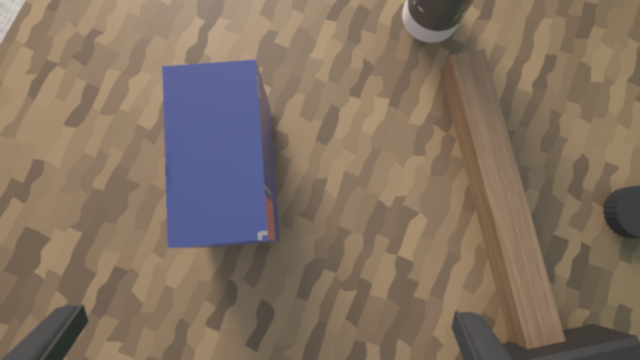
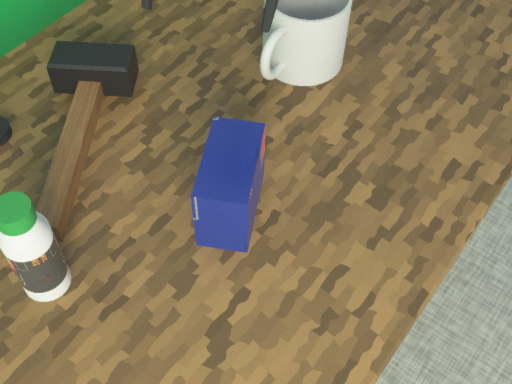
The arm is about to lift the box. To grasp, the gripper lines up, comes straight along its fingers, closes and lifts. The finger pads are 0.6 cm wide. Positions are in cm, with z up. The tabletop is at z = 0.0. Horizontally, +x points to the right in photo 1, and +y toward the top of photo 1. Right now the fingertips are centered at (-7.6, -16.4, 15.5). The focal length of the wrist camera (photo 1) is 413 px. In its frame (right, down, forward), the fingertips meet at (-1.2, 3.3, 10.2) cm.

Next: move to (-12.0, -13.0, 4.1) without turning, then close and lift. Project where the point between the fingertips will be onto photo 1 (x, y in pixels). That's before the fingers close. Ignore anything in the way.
(211, 212)

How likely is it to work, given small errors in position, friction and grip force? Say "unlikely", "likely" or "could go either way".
likely

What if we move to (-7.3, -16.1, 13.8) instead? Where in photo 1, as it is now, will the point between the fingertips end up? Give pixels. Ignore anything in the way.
(288, 296)

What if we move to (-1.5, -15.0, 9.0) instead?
(438, 253)
